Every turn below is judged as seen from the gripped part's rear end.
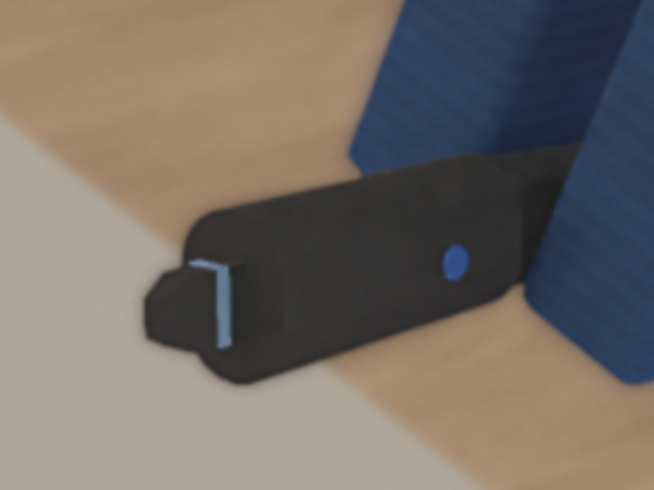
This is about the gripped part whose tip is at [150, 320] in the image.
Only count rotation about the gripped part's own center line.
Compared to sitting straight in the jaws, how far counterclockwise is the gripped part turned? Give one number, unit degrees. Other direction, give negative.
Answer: -25
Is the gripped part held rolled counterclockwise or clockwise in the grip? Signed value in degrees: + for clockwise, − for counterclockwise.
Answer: 25
